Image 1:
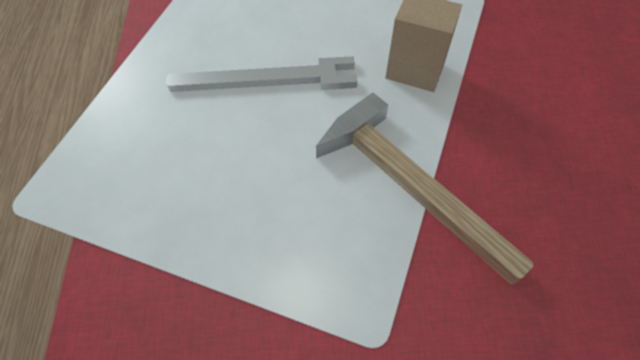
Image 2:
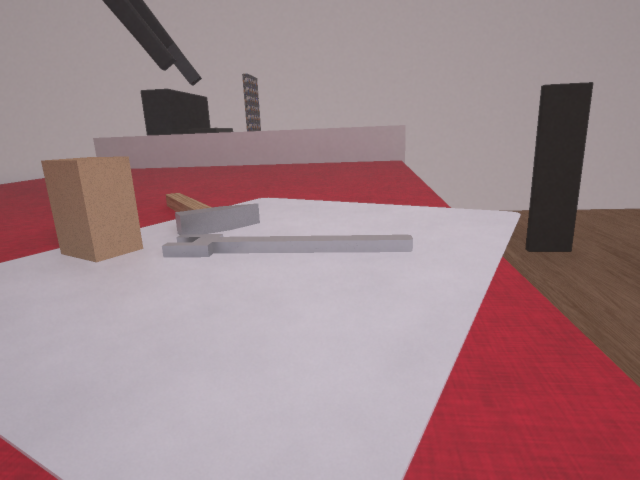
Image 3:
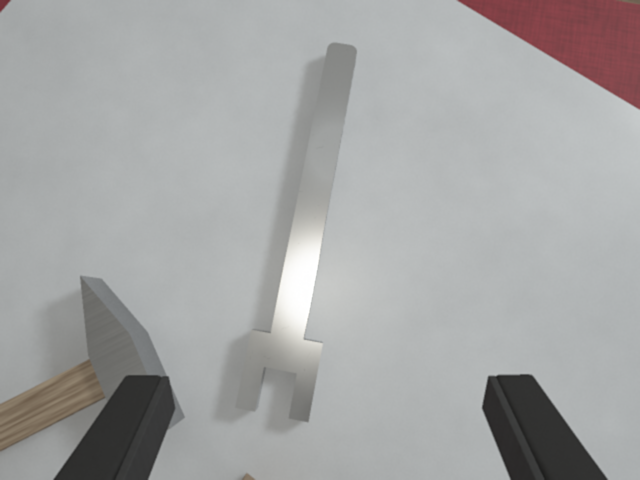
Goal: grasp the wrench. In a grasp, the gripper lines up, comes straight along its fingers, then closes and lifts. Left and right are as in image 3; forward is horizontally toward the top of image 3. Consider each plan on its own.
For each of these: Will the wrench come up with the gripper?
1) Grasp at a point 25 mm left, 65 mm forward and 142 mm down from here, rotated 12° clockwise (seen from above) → Yes
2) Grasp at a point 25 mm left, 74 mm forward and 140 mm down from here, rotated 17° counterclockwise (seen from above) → No
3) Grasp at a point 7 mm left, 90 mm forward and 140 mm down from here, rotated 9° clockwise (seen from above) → Yes
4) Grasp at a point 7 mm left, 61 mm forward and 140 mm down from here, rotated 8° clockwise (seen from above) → Yes
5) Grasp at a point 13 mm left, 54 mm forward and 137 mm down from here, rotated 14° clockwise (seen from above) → No
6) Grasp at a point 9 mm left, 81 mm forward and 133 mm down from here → No
